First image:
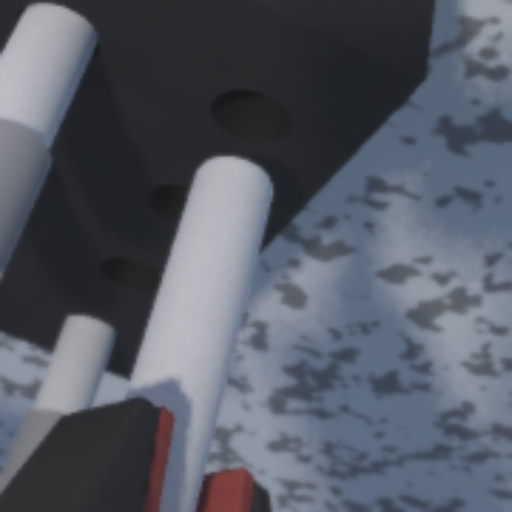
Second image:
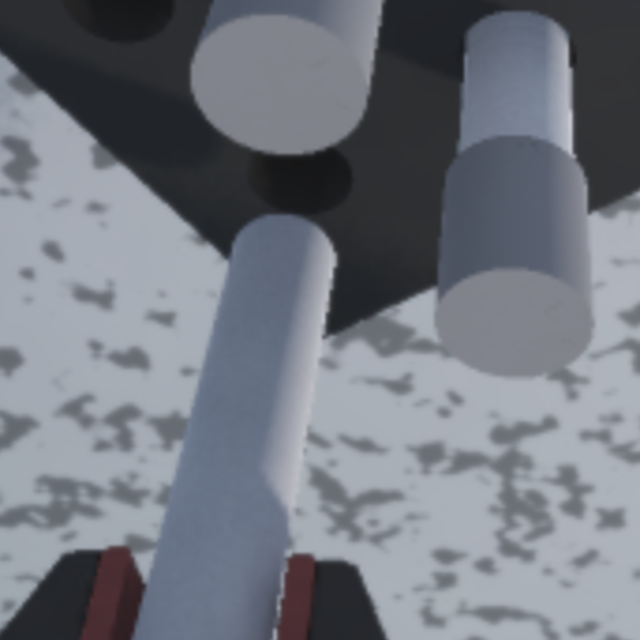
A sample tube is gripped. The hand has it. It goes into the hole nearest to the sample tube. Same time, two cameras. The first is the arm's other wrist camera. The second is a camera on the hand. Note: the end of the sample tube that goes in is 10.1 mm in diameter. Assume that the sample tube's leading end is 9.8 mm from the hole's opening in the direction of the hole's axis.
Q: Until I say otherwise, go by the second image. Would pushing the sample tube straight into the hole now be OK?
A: Yes. It's lined up and straight, so slide it straight in.
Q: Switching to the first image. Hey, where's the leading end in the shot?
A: (236,177)
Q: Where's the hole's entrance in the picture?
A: (251,117)
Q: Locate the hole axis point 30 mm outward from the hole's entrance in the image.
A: (191,329)
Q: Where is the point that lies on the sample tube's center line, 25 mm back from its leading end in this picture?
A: (182,371)
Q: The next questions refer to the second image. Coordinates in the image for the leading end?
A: (285,247)
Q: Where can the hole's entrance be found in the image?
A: (299,175)
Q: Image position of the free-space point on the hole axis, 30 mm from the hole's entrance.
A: (247,421)
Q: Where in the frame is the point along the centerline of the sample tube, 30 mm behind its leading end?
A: (226,530)
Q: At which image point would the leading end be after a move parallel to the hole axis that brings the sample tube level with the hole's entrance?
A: (300,177)
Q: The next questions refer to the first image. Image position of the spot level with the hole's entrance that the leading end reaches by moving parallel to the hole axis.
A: (253,116)
